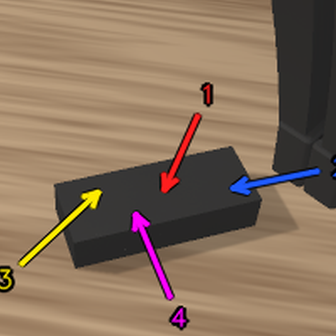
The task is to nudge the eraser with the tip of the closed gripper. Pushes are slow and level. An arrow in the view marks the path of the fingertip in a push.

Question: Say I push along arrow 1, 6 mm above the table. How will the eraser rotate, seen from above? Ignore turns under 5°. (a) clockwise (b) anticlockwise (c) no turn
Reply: a
